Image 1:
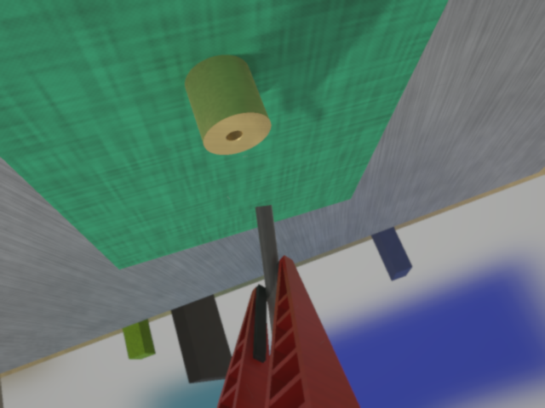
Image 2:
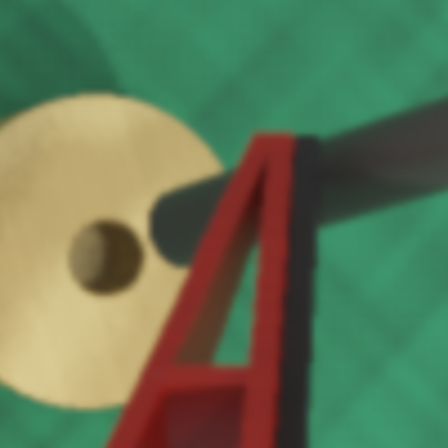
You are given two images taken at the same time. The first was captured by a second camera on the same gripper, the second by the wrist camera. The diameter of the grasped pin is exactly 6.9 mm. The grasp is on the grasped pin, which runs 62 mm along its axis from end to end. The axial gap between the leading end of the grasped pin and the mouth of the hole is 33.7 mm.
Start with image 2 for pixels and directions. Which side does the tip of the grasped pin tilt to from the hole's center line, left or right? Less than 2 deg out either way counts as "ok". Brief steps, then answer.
Tip at (180, 228)
30 mm back along its center line: (404, 157)
If it were straight, that would be at (266, 226)
The difference has a component of 148.5 px right
At about 12.82 px/mm, that's 148.5 / 12.82 = 11.6 mm
Its back end leans asin(11.6 / 30) = 23° that way, so its tip points left
Answer: left
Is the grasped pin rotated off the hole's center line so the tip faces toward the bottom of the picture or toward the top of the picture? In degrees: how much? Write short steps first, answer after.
Tip at (180, 228)
30 mm back along its center line: (404, 157)
If it were straight, that would be at (266, 226)
The difference has a component of 71.0 px toward the top of the picture
At about 13.52 px/mm, that's 71.0 / 13.52 = 5.3 mm
Its back end leans asin(5.3 / 30) = 10° that way, so its tip points toward the bottom of the picture
Answer: down, 10 deg
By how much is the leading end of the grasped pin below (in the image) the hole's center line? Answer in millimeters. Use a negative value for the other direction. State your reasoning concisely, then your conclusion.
Tip at (180, 228), hole at (107, 257)
Gap along the axis ≈ 33.7 mm
Pushed straight in, it lands at (108, 230)
Its miss has a component of 27.1 px toward the top of the picture
Scale that way ≈ 10.32 px/mm
Offset = 27.1 / 10.32 = 2.6 mm
Answer: -2.6
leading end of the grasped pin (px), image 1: (263, 205)
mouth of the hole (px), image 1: (234, 136)
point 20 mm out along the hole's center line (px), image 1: (248, 176)
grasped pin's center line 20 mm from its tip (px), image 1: (269, 254)
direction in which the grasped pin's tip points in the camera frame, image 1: [-0.13, -0.99, -0.01]
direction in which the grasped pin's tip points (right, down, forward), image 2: [-0.64, 0.32, 0.70]
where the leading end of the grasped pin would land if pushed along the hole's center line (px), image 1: (238, 137)
